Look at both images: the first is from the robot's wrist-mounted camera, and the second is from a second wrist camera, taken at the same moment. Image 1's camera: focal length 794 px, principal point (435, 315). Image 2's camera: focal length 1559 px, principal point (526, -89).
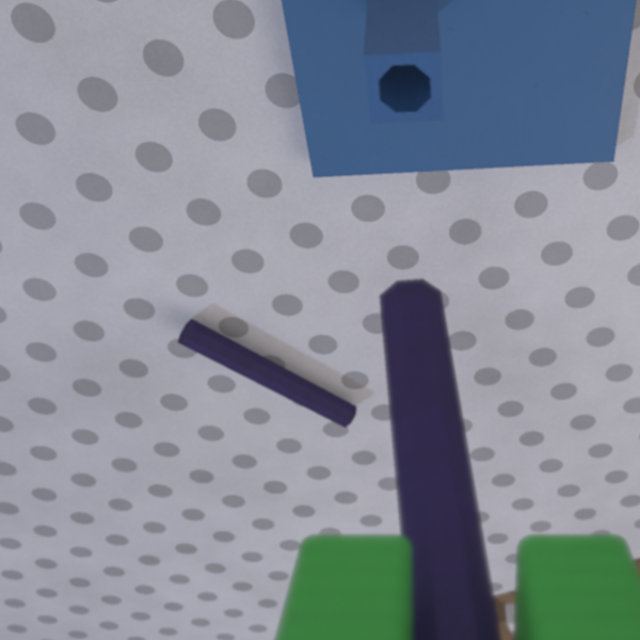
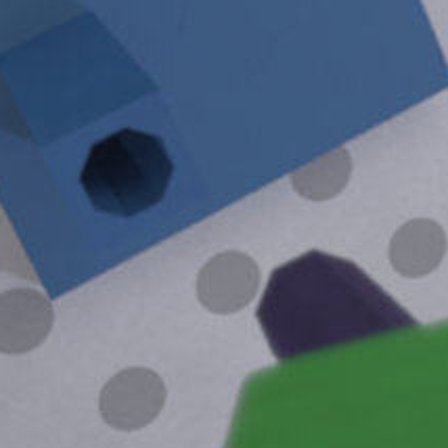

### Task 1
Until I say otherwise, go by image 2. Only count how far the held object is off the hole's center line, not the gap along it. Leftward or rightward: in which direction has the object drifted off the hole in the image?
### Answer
Rightward

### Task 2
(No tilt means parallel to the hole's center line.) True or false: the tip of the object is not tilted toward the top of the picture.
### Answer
True

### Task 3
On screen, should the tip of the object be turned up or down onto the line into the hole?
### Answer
up

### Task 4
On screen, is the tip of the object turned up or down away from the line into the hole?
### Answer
down

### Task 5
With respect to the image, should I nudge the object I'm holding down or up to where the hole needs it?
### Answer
down
